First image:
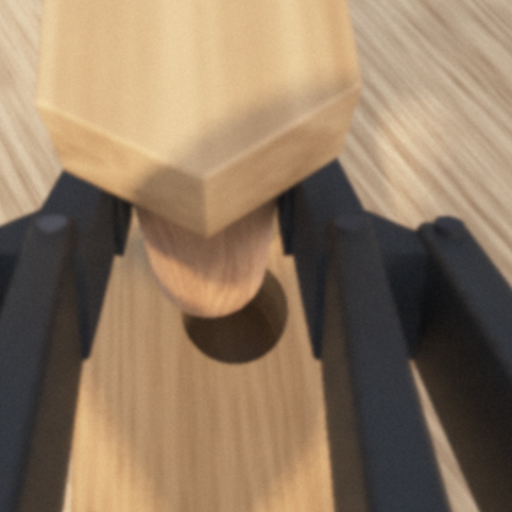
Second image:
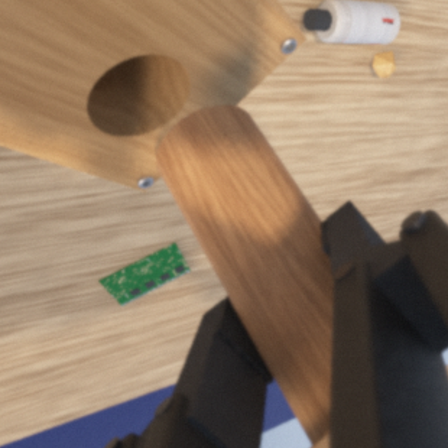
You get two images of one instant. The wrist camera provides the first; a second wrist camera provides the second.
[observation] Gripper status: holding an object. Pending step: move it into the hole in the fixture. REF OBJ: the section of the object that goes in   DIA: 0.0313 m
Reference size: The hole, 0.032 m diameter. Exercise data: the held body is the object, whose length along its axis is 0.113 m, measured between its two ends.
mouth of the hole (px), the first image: (234, 308)
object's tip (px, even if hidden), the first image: (209, 261)
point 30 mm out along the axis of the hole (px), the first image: (237, 280)
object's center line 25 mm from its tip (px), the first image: (207, 230)
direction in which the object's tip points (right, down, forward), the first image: [0.01, 0.49, 0.87]
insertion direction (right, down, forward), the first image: [0.00, 0.48, 0.88]
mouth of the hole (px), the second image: (140, 98)
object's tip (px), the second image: (203, 141)
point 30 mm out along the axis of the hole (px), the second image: (181, 171)
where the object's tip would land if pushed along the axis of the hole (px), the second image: (174, 92)
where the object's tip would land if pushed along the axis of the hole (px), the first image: (209, 282)
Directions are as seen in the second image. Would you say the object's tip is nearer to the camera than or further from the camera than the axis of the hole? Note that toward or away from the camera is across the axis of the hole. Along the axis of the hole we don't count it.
further
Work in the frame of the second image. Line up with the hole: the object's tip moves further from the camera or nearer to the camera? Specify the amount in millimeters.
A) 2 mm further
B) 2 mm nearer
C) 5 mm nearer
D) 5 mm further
C
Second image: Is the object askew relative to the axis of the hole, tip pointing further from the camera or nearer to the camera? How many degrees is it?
0.0°
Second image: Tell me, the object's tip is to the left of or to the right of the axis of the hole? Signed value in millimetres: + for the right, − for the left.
10
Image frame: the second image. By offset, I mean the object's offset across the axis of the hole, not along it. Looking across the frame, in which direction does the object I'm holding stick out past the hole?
To the right.
